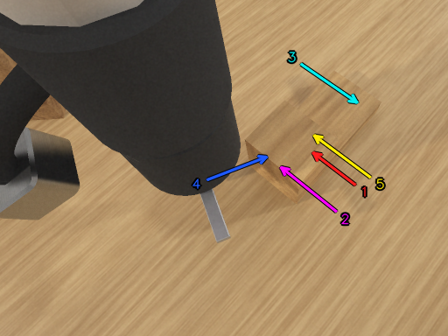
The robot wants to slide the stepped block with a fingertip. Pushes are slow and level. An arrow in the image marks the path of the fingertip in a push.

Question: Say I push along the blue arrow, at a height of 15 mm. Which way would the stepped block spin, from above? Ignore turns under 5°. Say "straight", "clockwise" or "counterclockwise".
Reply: straight
